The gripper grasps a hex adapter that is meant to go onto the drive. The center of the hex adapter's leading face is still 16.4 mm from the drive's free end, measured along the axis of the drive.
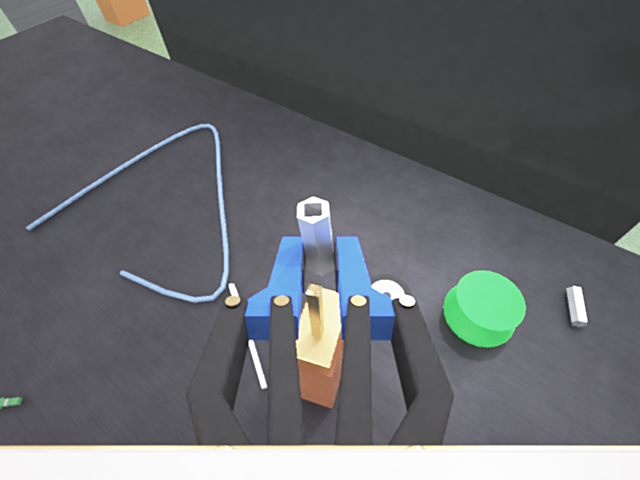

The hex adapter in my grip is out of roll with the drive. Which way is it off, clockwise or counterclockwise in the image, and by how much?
Counterclockwise, by 18°.
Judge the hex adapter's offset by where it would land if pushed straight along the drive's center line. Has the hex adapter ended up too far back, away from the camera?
Yes
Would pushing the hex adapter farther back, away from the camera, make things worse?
Yes
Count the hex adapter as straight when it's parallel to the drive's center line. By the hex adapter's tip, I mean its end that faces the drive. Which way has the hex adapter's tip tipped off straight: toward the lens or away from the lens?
Toward the lens, by 2°.
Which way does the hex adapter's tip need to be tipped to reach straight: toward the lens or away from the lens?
Away from the lens, by 2°.
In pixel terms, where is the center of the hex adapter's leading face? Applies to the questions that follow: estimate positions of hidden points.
(322, 264)
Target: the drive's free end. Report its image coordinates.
(313, 288)
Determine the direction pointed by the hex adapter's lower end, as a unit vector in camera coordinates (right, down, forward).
[0.10, 0.60, 0.79]
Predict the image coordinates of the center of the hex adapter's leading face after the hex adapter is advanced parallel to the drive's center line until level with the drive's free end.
(322, 282)
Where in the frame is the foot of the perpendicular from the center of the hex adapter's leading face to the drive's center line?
(312, 270)
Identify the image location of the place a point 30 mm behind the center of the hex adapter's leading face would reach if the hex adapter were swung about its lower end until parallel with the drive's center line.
(320, 221)
